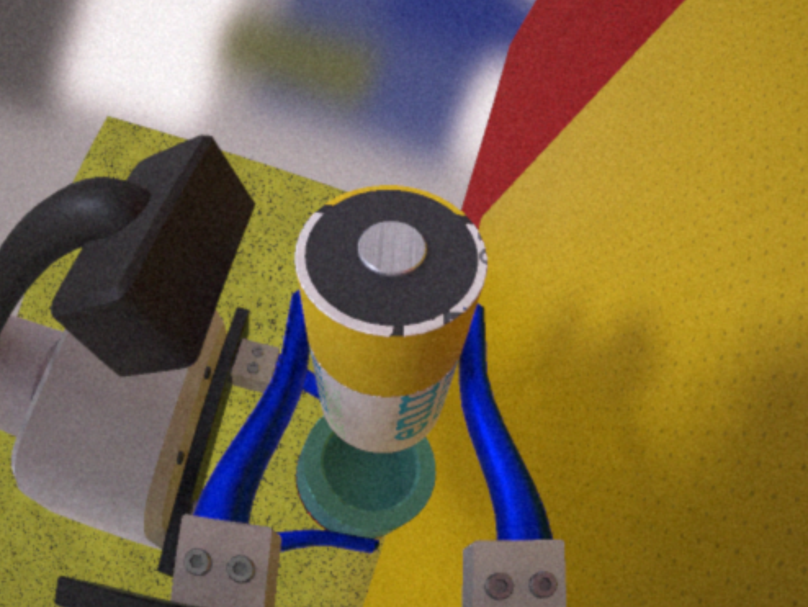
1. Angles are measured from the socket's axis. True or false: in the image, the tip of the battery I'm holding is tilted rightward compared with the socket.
True
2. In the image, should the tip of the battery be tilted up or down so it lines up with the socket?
down
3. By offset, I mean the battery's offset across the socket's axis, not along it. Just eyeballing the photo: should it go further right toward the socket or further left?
It should go further right.
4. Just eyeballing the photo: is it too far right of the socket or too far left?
It's too far left.
